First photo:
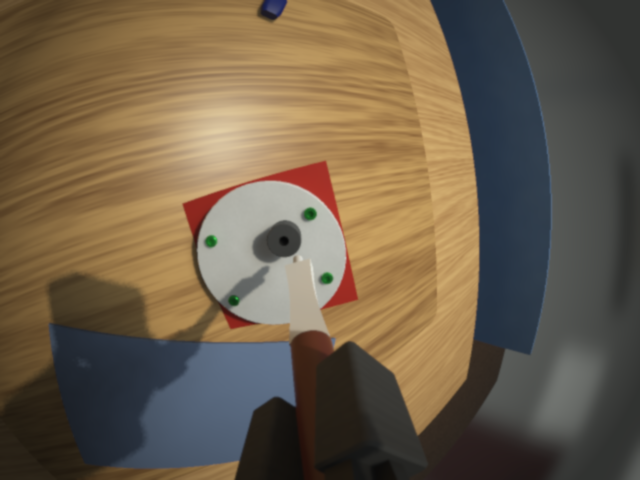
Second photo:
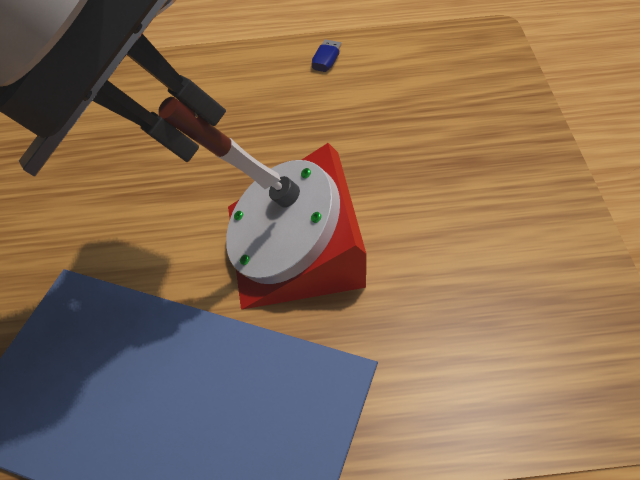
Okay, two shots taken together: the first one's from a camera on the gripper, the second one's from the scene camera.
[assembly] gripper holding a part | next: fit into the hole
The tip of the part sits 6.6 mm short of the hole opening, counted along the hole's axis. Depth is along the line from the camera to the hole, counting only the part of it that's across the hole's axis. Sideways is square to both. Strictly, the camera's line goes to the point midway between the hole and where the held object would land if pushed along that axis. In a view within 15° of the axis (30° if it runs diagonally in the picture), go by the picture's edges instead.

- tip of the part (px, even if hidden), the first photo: (297, 257)
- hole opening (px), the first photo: (283, 241)
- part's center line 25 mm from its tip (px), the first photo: (302, 289)
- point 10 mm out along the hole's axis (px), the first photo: (282, 247)
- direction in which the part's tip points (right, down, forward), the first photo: [-0.14, -0.38, 0.91]
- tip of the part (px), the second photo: (280, 187)
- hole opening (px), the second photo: (279, 187)
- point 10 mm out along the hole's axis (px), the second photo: (268, 179)
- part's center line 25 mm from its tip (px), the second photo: (254, 168)
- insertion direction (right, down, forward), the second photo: [0.56, 0.43, 0.71]
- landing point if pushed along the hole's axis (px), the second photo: (287, 193)
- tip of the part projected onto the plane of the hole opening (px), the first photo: (297, 253)

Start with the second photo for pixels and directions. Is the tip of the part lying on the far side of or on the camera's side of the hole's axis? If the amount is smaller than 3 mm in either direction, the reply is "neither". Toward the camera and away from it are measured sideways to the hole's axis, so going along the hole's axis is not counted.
camera's side

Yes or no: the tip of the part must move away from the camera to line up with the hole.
yes

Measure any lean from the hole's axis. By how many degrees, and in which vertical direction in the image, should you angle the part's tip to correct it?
2.2° down

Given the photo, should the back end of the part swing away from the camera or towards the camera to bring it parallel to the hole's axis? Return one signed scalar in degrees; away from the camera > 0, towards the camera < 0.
8.4

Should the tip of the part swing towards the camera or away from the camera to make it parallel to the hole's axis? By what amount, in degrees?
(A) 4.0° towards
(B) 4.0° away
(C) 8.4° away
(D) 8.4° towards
D
